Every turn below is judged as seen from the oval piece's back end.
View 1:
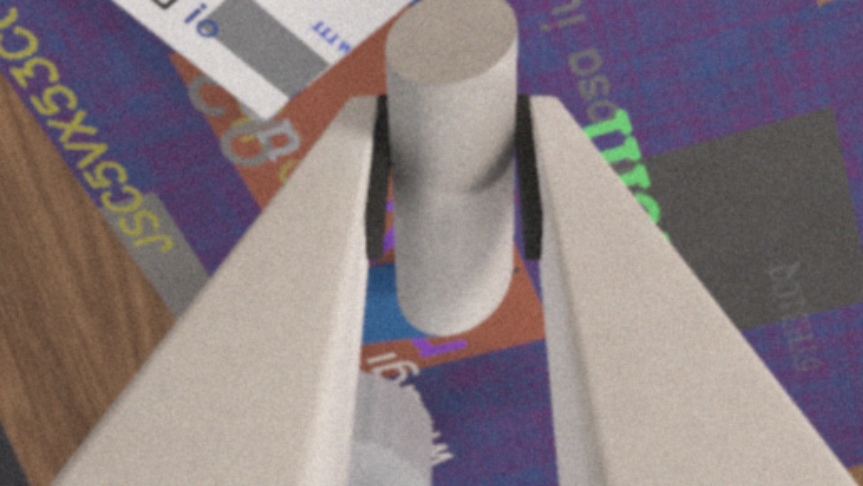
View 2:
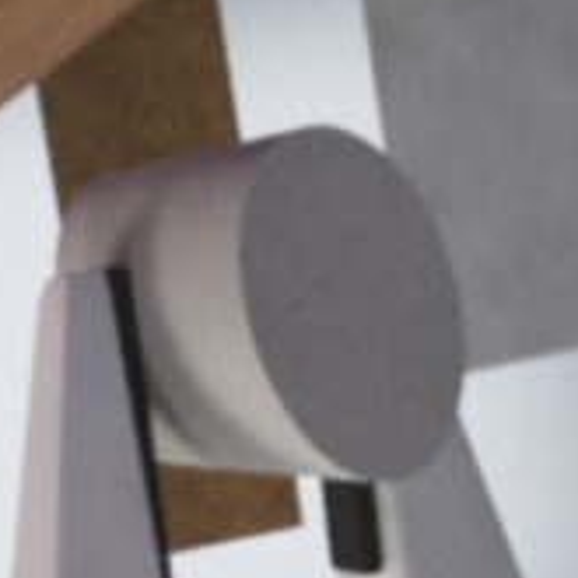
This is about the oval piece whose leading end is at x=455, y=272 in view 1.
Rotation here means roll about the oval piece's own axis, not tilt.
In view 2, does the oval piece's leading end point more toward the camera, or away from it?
Toward
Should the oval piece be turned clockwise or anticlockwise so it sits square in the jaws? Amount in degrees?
Anticlockwise, 13 degrees
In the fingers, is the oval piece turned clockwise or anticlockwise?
Clockwise
